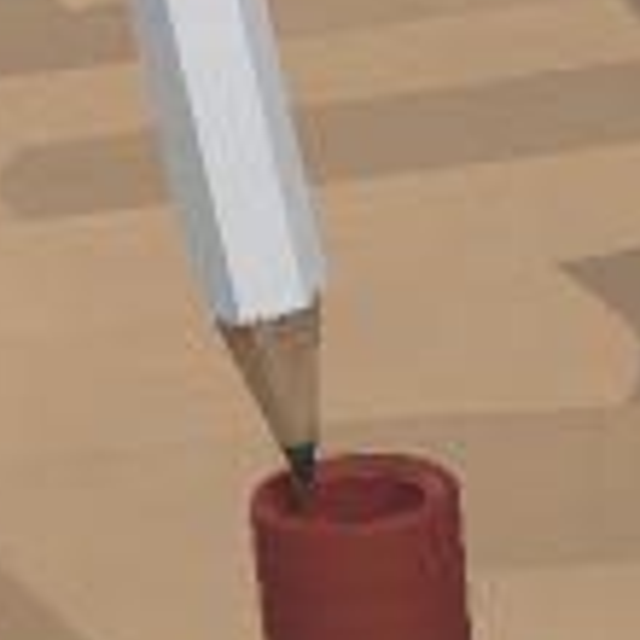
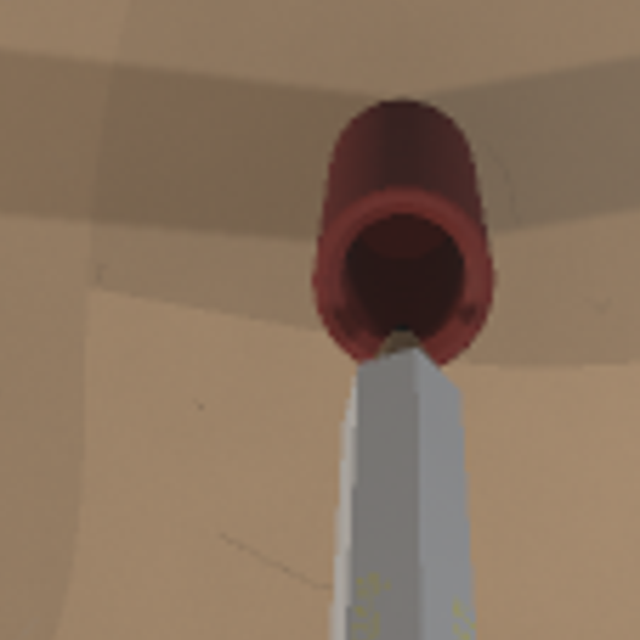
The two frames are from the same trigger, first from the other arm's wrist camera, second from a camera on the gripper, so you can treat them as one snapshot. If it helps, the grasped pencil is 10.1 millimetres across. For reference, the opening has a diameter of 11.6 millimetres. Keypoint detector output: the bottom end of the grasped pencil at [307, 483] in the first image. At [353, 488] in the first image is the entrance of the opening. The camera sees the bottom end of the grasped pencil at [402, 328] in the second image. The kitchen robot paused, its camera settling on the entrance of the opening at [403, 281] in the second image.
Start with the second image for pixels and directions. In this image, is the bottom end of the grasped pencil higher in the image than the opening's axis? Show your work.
Leading end at [402, 328], opening at [403, 281]
Gap along the axis ≈ 1.3 mm
Pushed straight in, it lands at [402, 324]
Its miss has a component of 43.0 px toward the bottom of the picture
Scale that way ≈ 11.4 px/mm
Offset = 43.0 / 11.4 = 3.8 mm
Answer: No
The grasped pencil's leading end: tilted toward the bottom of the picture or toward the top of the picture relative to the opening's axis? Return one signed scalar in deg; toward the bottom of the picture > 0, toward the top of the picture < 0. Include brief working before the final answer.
Leading end at [402, 328]
30 mm back along its center line: [402, 487]
If it were straight, that would be at [403, 434]
The difference has a component of 54.5 px toward the bottom of the picture
At about 13.65 px/mm, that's 54.5 / 13.65 = 4.0 mm
Its tail end leans asin(4.0 / 30) = 8° that way, so its leading end points toward the top of the picture
Answer: -8
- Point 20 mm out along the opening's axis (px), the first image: [331, 248]
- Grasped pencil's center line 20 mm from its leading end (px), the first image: [253, 249]
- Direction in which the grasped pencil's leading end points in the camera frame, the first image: [0.19, 0.96, 0.19]
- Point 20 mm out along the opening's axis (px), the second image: [404, 342]
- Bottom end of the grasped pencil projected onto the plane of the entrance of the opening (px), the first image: [309, 498]
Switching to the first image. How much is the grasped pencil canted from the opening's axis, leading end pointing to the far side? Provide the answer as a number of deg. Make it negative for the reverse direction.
3
